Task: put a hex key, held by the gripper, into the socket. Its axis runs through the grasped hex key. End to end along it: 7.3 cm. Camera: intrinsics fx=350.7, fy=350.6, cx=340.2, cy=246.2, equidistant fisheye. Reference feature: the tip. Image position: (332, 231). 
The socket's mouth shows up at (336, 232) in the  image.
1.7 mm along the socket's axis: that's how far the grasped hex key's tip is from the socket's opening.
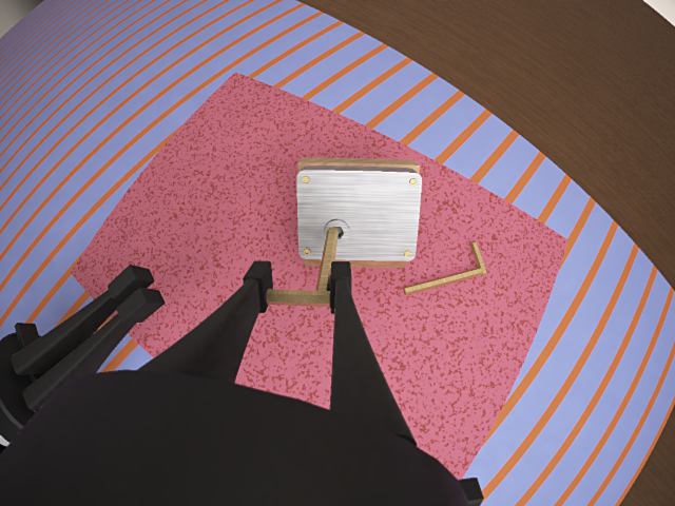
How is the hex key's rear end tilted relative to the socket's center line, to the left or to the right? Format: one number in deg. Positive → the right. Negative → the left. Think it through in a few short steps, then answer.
Tip at (332, 231)
50 mm back along its center line: (325, 275)
If it were straight, that would be at (328, 266)
The difference has a component of 1.8 px to the left
At about 2.08 px/mm, that's 1.8 / 2.08 = 0.9 mm
Its rear end leans asin(0.9 / 50) = 1° that way, so its tip points to the right
Answer: -1

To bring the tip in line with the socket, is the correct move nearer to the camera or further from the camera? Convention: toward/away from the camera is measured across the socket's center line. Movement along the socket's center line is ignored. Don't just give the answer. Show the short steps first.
Tip at (332, 231), socket at (336, 232)
Gap along the axis ≈ 1.7 mm
Pushed straight in, it lands at (333, 230)
Its miss has a component of 2.0 px nearer to the camera
Scale that way ≈ 1.53 px/mm
Offset = 2.0 / 1.53 = 1.3 mm
Answer: further

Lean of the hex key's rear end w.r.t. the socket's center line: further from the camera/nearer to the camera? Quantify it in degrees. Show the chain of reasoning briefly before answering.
If it were straight, the hex key would be seen about 20° from end-on
It's seen about 25° from end-on
Its rear end leans 25 - 20 = 5° further from the camera, so its tip points nearer to the camera
Answer: 5° further

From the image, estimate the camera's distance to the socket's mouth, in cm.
21.6 cm

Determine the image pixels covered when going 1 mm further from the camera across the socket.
1.5

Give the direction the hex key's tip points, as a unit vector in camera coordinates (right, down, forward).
[0.05, -0.46, 0.89]

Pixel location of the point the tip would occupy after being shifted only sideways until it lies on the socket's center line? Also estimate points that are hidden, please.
(336, 233)
